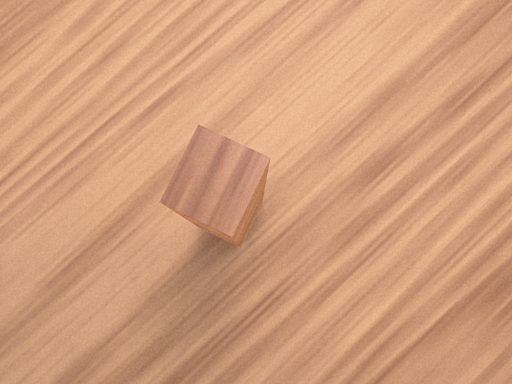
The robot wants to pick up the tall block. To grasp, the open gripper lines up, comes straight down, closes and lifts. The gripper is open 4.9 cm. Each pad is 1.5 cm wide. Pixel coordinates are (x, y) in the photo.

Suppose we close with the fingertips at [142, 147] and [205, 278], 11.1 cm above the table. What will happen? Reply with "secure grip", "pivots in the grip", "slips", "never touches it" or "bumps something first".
slips
